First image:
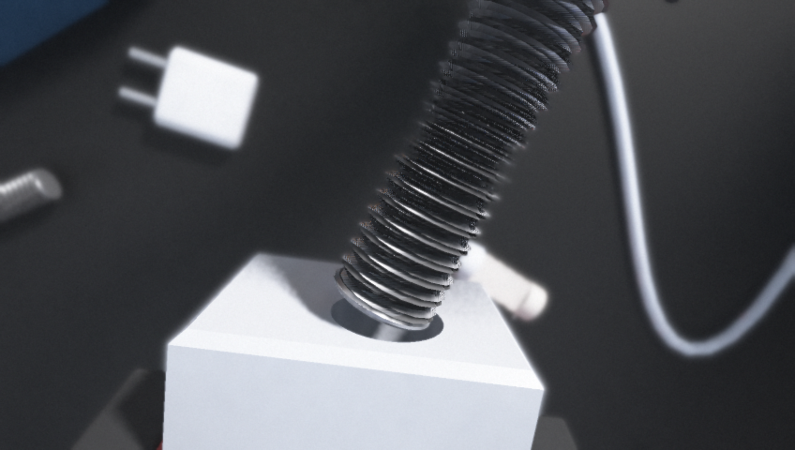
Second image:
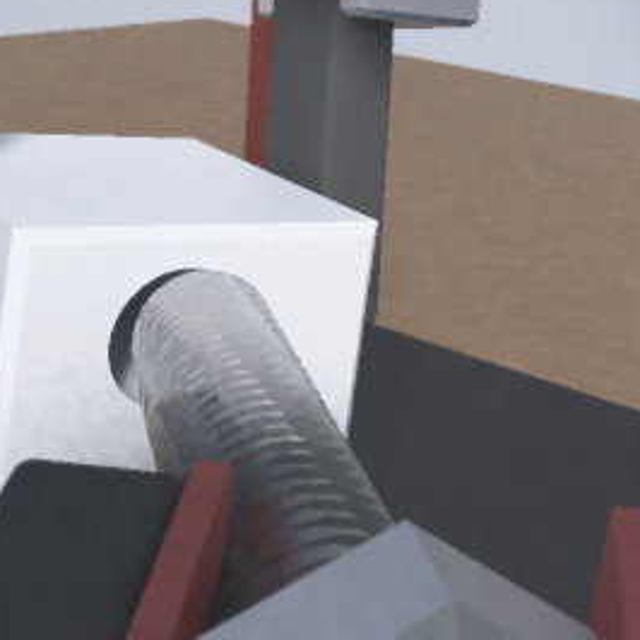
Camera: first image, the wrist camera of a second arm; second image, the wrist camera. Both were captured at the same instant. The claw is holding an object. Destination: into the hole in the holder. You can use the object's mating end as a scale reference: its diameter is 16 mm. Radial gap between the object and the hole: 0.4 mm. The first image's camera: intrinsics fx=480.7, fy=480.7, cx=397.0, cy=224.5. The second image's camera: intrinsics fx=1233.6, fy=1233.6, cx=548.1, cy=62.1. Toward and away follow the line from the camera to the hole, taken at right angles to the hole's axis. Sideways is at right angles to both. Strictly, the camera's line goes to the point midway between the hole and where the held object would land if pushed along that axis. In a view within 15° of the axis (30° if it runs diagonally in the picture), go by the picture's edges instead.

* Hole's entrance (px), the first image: (387, 315)
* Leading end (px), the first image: (381, 300)
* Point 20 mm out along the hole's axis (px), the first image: (407, 182)
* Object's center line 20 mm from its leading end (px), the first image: (446, 177)
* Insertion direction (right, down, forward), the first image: [-0.14, 0.97, 0.21]
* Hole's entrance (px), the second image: (179, 338)
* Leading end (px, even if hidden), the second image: (202, 334)
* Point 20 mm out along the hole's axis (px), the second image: (261, 398)
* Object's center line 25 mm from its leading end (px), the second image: (232, 412)
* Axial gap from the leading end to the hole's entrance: 2.8 mm
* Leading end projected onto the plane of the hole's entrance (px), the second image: (192, 327)
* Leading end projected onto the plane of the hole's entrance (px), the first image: (378, 318)
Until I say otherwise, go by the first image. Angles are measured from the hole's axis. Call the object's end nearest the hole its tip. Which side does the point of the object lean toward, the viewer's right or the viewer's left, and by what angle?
The viewer's left, 19°
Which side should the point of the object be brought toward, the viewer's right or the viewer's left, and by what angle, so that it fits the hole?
The viewer's right, 19°
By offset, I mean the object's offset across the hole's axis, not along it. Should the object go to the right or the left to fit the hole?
It should go to the right.
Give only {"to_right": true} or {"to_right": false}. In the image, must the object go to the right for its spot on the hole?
{"to_right": true}
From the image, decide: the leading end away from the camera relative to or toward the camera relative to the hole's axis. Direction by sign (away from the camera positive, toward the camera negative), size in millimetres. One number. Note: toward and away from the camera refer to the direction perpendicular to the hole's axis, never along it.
-1.4
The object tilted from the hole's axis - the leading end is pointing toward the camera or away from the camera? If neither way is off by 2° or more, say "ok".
ok
